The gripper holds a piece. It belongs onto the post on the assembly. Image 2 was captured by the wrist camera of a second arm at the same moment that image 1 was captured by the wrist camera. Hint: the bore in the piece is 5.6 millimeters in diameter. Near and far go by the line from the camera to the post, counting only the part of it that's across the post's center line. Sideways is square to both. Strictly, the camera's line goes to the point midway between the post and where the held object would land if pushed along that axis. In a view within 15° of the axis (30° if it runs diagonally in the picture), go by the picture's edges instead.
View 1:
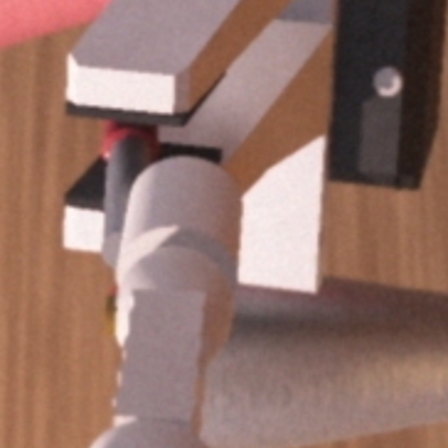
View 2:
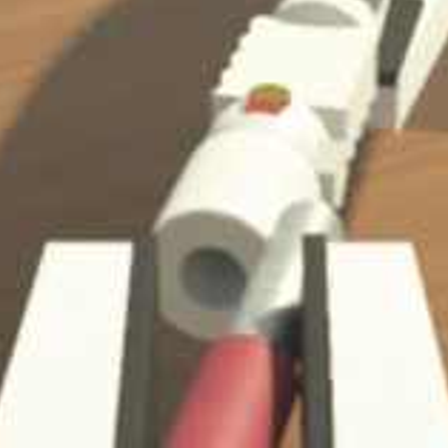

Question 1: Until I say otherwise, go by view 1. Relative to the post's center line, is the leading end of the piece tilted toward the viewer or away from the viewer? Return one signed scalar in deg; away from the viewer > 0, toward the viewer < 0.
-1
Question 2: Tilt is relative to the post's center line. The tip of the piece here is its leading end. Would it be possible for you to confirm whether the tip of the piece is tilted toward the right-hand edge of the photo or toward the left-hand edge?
It is tilted toward the right-hand edge.
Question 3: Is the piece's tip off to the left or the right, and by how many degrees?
The right, 4°
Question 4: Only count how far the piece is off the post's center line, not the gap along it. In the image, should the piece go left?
Yes
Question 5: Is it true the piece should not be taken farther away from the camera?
No
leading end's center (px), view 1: (186, 204)
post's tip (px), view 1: (124, 250)
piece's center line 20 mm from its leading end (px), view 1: (172, 318)
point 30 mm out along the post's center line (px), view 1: (114, 430)
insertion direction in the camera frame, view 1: [0.02, -0.45, 0.89]
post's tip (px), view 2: (309, 231)
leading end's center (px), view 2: (213, 278)
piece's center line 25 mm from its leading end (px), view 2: (280, 129)
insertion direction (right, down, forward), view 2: [-0.20, 0.22, -0.95]
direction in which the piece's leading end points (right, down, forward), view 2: [-0.22, 0.29, -0.93]
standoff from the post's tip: 3.2 mm
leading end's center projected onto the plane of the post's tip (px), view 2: (203, 298)
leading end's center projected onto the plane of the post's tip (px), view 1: (186, 188)
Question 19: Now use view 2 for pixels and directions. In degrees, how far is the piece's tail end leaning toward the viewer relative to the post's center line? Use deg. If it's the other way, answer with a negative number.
4
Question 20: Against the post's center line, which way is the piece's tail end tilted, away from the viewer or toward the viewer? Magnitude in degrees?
toward, 4 degrees
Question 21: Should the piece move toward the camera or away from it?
toward
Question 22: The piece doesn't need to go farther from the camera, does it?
No, it doesn't.
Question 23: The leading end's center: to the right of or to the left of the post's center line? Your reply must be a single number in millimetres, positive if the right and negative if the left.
-5.2
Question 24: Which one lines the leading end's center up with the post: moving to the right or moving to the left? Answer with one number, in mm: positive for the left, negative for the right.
-5.2
